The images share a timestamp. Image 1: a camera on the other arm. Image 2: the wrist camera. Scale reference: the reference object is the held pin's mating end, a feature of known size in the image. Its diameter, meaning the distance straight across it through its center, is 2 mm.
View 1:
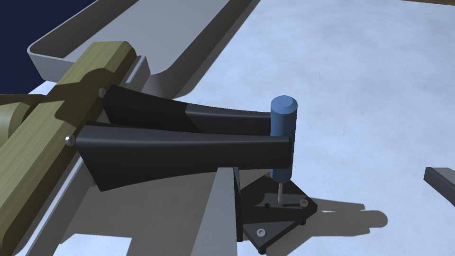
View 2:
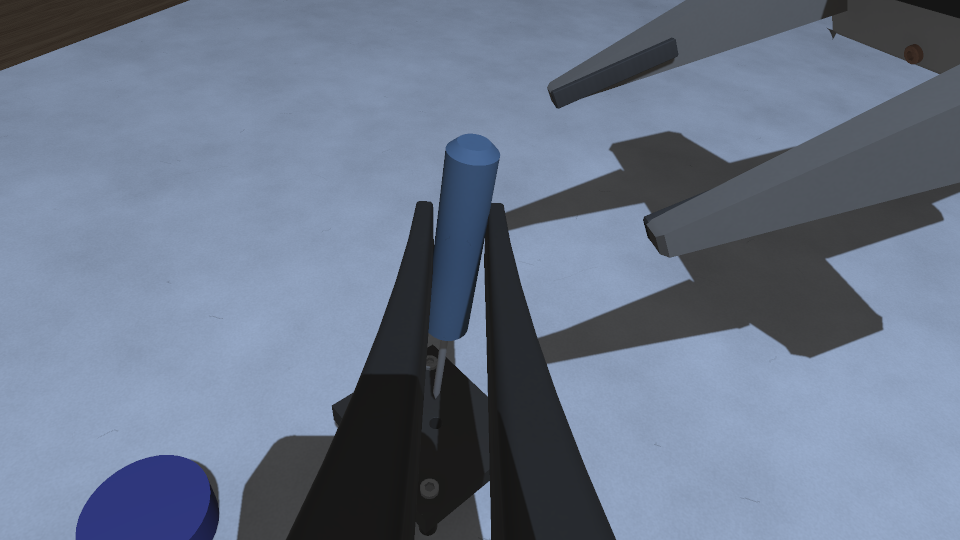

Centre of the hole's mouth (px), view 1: (267, 205)
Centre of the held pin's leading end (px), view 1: (279, 204)
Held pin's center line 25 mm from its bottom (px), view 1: (280, 179)
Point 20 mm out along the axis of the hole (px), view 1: (267, 184)
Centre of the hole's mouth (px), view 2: (435, 423)
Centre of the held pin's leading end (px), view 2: (435, 398)
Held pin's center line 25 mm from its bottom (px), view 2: (444, 337)
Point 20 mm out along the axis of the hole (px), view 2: (438, 376)
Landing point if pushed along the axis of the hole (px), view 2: (435, 402)
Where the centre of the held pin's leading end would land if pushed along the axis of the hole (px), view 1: (279, 205)
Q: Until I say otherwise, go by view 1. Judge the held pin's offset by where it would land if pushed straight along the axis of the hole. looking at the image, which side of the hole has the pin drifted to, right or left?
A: right
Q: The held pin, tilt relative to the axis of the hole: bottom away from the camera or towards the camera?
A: Away
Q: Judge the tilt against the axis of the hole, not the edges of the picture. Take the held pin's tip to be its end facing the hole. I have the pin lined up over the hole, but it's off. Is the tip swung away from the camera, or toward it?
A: Away from the camera.
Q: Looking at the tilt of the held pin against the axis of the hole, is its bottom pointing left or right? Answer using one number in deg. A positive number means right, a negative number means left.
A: -0.5
